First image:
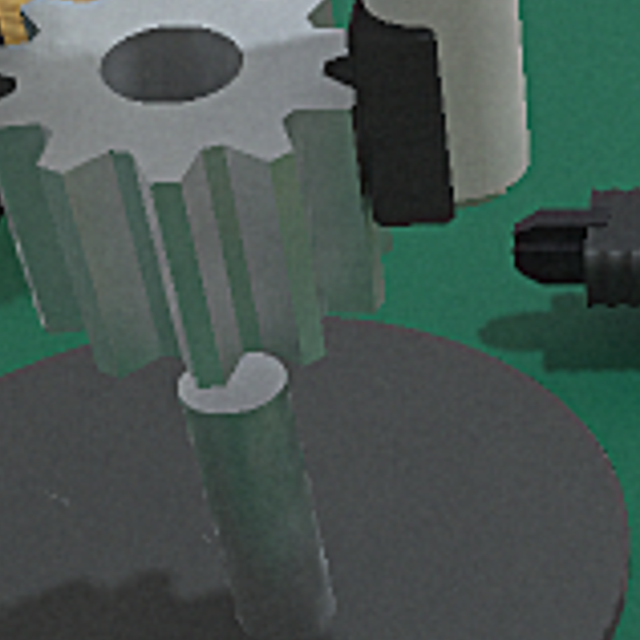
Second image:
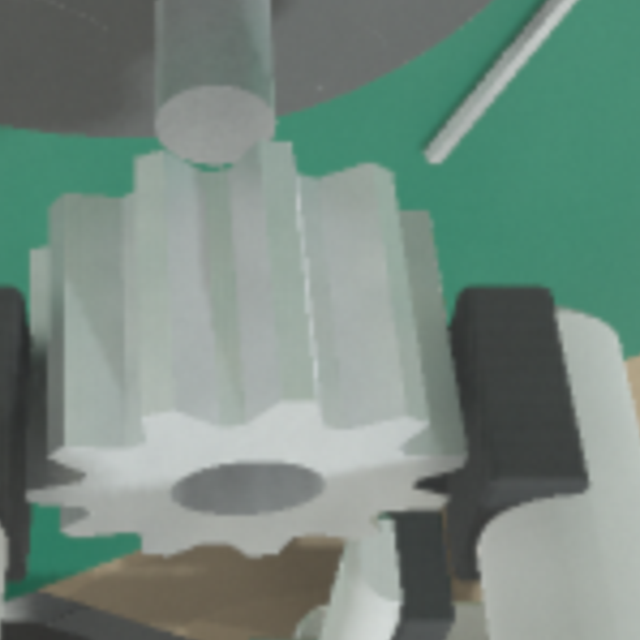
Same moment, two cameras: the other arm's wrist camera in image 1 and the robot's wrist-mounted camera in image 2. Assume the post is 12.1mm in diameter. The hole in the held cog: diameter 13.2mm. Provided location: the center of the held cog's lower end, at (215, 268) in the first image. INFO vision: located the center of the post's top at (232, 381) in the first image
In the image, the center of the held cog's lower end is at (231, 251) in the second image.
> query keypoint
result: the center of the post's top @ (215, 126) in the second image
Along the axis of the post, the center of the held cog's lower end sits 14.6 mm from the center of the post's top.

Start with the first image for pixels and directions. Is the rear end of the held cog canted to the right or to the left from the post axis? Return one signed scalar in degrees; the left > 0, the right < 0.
-1

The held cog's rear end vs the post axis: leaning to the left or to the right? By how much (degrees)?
1 deg right

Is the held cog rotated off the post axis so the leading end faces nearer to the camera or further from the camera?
further

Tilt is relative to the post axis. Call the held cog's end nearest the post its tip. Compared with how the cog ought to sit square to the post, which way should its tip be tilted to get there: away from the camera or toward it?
Toward it
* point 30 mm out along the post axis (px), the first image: (171, 123)
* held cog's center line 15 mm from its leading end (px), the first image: (188, 140)
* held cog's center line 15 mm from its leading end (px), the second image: (241, 401)
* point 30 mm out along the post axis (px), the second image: (219, 390)
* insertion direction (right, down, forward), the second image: [0.00, -0.78, 0.63]
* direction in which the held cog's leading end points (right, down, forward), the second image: [-0.04, -0.84, 0.54]
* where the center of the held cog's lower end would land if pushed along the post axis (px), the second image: (228, 133)
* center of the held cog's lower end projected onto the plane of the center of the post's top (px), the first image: (242, 386)
